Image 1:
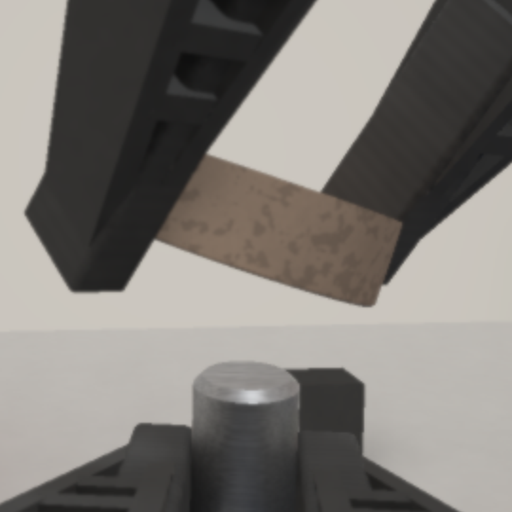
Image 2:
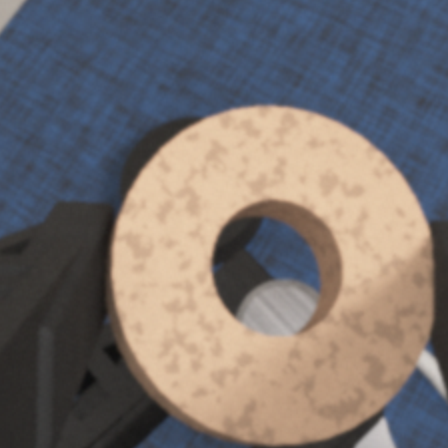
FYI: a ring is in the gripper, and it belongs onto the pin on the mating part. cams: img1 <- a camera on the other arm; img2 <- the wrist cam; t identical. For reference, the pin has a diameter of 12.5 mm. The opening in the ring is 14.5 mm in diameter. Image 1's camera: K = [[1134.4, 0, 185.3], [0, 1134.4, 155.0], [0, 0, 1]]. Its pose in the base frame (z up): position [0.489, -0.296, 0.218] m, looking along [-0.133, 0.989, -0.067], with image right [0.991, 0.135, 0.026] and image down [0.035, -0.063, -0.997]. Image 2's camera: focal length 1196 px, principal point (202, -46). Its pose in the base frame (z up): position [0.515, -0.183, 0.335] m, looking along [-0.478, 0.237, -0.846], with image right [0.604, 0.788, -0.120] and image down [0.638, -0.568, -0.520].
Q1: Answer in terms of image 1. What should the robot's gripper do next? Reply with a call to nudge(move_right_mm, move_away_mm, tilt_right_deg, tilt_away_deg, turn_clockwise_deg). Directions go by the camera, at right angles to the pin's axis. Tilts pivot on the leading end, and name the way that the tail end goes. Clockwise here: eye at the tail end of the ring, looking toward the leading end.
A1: nudge(2.8, -1.2, -17, -10, 0)
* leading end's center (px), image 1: (226, 255)
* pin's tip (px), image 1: (246, 375)
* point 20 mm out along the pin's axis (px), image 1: (252, 206)
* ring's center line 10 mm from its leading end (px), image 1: (254, 174)
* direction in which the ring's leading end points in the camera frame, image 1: [-0.32, 0.95, -0.02]
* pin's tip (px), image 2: (282, 327)
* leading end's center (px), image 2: (259, 279)
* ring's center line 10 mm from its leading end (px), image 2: (277, 266)
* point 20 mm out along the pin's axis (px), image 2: (261, 291)
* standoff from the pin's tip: 13.9 mm
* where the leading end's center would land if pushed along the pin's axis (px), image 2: (273, 304)
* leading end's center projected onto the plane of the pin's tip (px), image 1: (223, 370)
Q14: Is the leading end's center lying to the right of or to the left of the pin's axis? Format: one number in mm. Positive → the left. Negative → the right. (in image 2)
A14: 1.0
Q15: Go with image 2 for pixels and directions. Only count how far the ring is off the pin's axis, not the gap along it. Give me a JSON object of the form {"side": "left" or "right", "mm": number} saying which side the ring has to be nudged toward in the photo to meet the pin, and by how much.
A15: {"side": "right", "mm": 1.0}
